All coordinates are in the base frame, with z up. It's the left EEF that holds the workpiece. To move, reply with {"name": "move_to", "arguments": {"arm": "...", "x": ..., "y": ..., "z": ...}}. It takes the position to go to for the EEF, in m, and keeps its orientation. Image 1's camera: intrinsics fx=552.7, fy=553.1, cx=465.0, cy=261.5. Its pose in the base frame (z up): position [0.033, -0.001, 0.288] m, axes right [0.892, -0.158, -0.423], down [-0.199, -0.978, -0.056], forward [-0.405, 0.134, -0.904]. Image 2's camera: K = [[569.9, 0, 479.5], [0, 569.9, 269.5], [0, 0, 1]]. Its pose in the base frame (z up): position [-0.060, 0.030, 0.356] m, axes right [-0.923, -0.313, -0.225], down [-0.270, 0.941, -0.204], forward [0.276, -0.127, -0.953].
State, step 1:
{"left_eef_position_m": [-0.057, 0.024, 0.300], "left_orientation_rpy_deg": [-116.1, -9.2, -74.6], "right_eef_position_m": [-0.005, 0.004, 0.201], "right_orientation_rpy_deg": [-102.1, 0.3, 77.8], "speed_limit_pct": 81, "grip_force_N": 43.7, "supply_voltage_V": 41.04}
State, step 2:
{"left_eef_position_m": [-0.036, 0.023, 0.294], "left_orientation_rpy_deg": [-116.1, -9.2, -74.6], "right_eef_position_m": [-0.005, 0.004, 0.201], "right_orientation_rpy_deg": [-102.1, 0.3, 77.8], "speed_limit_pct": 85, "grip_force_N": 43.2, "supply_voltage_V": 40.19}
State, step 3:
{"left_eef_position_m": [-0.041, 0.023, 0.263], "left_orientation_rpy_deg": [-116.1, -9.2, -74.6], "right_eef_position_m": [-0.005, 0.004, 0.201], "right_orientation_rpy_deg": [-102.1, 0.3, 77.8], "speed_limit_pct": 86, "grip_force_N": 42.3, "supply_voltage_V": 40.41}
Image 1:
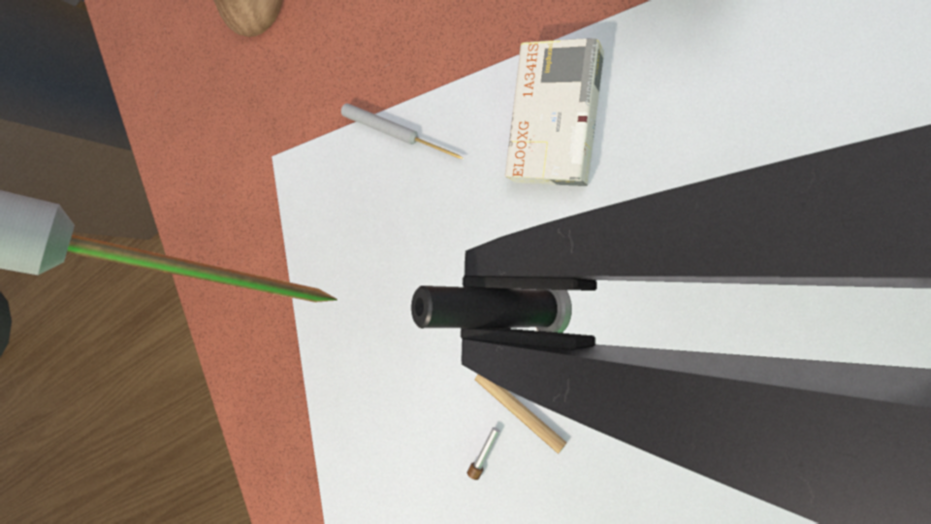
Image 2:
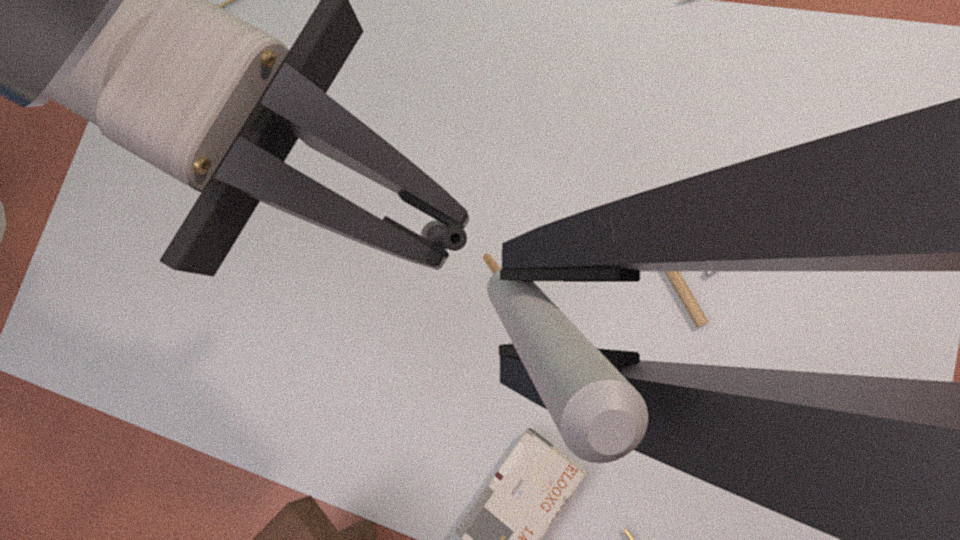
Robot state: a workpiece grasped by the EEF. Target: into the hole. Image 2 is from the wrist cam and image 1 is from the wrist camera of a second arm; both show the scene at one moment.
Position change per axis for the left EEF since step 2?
[-0.005, 0.000, -0.031]
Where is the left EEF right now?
[-0.041, 0.023, 0.263]
